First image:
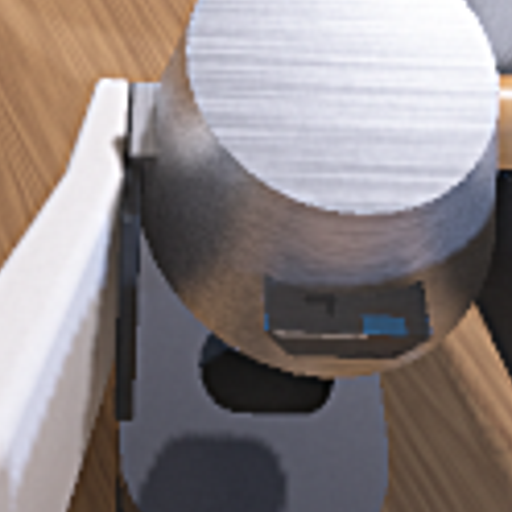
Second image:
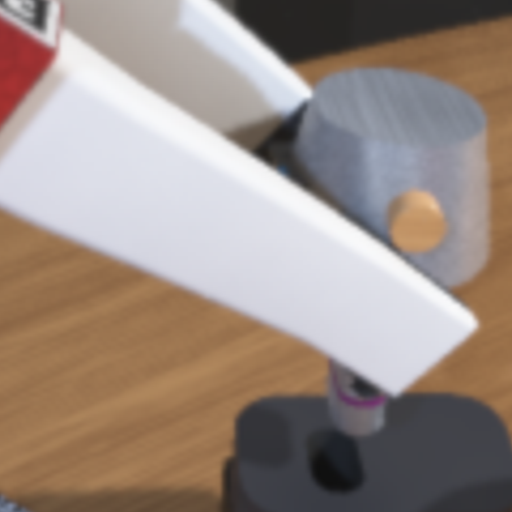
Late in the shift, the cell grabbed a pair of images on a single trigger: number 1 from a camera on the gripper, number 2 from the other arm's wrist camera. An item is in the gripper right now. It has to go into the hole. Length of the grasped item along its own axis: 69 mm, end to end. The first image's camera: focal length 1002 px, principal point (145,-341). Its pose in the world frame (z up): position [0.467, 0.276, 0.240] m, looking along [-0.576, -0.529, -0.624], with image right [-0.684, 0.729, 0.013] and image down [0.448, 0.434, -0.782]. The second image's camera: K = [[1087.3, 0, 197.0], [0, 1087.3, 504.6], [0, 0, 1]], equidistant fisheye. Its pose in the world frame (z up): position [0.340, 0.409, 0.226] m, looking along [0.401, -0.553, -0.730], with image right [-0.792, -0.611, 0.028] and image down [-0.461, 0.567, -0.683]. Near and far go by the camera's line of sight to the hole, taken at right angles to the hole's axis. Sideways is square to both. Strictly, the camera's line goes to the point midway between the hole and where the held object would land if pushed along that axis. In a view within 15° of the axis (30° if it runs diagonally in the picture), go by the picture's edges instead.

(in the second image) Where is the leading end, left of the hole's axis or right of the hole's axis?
right

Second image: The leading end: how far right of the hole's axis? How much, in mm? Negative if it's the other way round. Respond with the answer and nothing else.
1.9

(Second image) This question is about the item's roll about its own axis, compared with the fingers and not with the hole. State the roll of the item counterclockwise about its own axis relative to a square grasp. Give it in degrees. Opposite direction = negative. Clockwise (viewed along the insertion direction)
0

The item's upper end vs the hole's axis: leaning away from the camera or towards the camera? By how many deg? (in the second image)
0°

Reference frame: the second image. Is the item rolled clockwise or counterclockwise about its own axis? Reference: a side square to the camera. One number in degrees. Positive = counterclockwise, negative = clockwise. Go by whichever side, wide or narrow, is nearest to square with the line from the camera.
16
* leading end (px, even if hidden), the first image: (276,314)
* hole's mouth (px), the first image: (266,368)
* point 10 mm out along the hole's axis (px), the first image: (272,344)
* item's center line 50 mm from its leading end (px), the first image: (317,147)
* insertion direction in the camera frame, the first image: [-0.01, 0.78, 0.62]
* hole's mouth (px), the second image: (334,459)
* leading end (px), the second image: (352,406)
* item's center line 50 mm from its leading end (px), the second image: (385,199)
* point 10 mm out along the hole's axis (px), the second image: (340,426)
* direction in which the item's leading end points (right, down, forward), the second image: [-0.03, 0.68, 0.73]
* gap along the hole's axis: 15.6 mm
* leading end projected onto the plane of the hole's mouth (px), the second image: (343,460)
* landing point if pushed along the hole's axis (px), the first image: (266,352)

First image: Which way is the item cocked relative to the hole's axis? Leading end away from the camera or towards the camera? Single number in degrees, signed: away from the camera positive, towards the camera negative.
0
